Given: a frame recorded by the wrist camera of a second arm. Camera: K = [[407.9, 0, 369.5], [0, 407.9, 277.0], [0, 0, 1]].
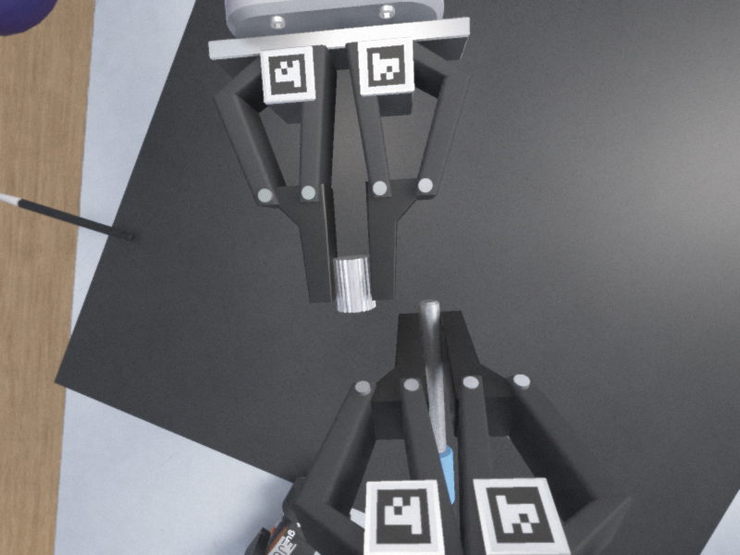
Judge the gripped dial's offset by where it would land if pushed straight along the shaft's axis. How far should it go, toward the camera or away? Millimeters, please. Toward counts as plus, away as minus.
-6 mm
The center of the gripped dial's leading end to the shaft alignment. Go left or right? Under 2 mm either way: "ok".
right
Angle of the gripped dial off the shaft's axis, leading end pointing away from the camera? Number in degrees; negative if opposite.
2
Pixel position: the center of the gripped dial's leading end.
[356, 307]
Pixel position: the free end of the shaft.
[428, 300]
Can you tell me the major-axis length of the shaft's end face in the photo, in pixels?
15
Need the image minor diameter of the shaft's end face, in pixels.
3
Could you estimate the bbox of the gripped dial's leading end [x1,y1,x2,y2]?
[338, 303, 374, 312]
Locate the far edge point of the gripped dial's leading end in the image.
[357, 303]
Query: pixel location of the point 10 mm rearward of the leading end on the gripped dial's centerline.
[353, 281]
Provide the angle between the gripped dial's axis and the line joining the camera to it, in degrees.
76
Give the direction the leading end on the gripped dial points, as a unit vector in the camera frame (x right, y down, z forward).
[0.09, 0.98, 0.17]
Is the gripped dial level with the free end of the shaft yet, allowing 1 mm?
yes
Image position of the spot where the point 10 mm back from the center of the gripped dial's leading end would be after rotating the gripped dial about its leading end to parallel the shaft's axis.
[354, 281]
